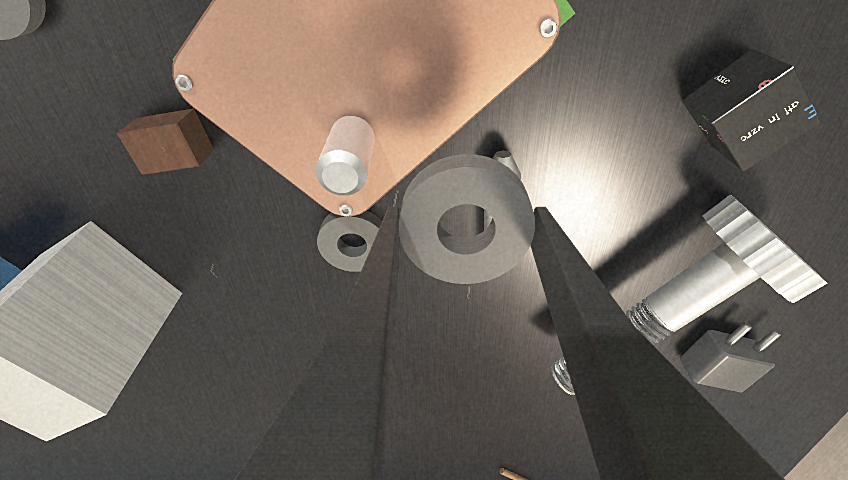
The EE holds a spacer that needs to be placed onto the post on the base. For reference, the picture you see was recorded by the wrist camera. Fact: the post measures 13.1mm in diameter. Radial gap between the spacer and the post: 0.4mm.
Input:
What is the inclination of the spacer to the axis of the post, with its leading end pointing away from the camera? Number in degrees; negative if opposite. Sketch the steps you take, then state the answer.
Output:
If it were straight, the spacer would be seen about 34° from end-on
It's seen about 29° from end-on
Its back end leans 34 - 29 = 5° towards the camera, so its leading end points away from the camera
Final answer: 5
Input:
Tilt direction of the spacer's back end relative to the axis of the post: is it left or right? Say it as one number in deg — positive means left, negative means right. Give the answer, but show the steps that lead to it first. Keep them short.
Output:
Leading end at (465, 214)
10 mm back along its center line: (466, 235)
If it were straight, that would be at (468, 237)
The difference has a component of 2.2 px left
At about 4.25 px/mm, that's 2.2 / 4.25 = 0.5 mm
Its back end leans asin(0.5 / 10) = 3° that way, so its leading end points right
Final answer: 3
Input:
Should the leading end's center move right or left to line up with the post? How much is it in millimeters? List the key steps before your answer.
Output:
Leading end at (465, 214), post at (340, 177)
Gap along the axis ≈ 6.2 mm
Pushed straight on, it lands at (463, 201)
Its miss has a component of 124.5 px right
Scale that way ≈ 3.87 px/mm
Offset = 124.5 / 3.87 = 32.2 mm
Final answer: left, 32.2 mm
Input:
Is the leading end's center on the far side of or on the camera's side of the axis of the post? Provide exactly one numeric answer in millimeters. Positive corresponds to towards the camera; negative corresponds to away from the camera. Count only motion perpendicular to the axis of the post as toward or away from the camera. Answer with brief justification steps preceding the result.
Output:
Leading end at (465, 214), post at (340, 177)
Gap along the axis ≈ 6.2 mm
Pushed straight on, it lands at (463, 201)
Its miss has a component of 13.7 px away from the camera
Scale that way ≈ 3.35 px/mm
Offset = 13.7 / 3.35 = 4.1 mm
Final answer: -4.1
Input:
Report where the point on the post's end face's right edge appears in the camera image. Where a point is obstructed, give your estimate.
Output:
(358, 179)
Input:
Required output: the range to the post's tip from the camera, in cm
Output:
11.5 cm
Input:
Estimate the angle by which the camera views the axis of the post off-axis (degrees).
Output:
31°
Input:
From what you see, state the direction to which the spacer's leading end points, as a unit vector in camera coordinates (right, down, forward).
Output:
[0.05, -0.53, 0.84]
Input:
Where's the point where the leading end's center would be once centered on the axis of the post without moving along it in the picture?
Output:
(336, 190)
